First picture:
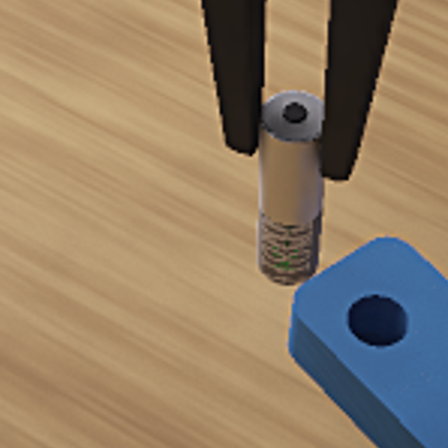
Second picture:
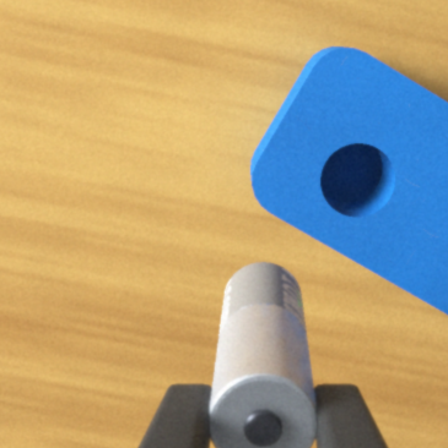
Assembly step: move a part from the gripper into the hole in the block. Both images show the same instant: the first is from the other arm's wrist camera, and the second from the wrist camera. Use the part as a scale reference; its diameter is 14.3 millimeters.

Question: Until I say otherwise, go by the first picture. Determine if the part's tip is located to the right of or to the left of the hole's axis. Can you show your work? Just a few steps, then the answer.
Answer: Leading end at [287, 261], hole at [378, 320]
Gap along the axis ≈ 34.1 mm
Pushed straight in, it lands at [278, 342]
Its miss has a component of 94.2 px left
Scale that way ≈ 3.88 px/mm
Offset = 94.2 / 3.88 = 24.3 mm
Final answer: left
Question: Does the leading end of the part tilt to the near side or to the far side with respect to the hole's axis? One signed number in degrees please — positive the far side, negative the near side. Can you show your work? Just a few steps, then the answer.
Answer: Leading end at [287, 261]
50 mm back along its center line: [295, 115]
If it were straight, that would be at [305, 110]
The difference has a component of 6.2 px to the near side
At about 3.58 px/mm, that's 6.2 / 3.58 = 1.7 mm
Its tail end leans asin(1.7 / 50) = 2° that way, so its leading end points to the far side
Final answer: 2
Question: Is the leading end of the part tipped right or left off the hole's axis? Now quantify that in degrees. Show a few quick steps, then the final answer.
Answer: Leading end at [287, 261]
50 mm back along its center line: [295, 115]
If it were straight, that would be at [305, 110]
The difference has a component of 8.9 px left
At about 4.98 px/mm, that's 8.9 / 4.98 = 1.8 mm
Its tail end leans asin(1.8 / 50) = 2° that way, so its leading end points right
Final answer: right, 2°
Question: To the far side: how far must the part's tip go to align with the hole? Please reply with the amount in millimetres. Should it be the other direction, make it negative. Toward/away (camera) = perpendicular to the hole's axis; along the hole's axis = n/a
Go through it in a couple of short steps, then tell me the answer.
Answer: The first picture: leading end at [287, 261], hole at [378, 320]
The second picture: leading end at [263, 298], hole at [357, 180]
Let g be the gap along the axis, d the offset away from the first picture's camera, and s the offset to the right in the first picture
s ≈ -24.3 mm
In the first picture it looks 8.9 mm out along the axis: 0.58 g + 0.81 d + 0.05 s = 8.9
In the second picture it looks 5.9 mm out along the axis: 0.21 g - 0.85 d + 0.48 s = 5.9
Solving: g = 34.4 mm, d = -12.2 mm
Final answer: 12.2
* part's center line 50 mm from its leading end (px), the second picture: [263, 425]
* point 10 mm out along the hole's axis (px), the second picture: [364, 188]
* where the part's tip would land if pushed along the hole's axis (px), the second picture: [258, 253]
